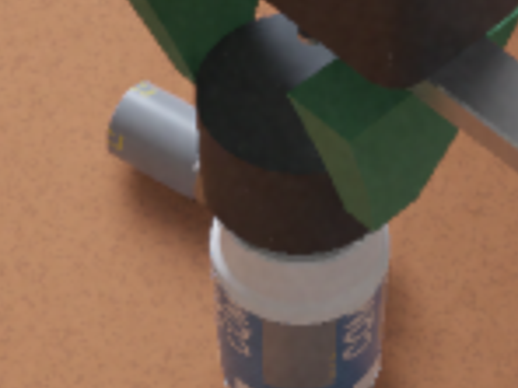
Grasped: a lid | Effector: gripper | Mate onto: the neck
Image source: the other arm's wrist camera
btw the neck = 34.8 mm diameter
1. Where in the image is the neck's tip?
[300, 196]
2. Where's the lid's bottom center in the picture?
[300, 174]
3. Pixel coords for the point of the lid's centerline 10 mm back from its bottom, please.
[300, 142]
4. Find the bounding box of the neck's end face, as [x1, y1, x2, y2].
[219, 133, 381, 262]
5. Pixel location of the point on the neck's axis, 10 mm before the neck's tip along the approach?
[300, 165]
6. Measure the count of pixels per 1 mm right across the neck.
4.9
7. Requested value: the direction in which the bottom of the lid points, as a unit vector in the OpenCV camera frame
[0.00, 0.51, 0.86]
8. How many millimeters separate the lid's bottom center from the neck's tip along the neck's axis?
6.9 mm
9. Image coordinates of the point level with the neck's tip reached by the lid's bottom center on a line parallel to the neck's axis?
[300, 195]
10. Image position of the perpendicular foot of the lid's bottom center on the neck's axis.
[300, 174]
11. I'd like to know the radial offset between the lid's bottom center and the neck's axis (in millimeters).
0.1
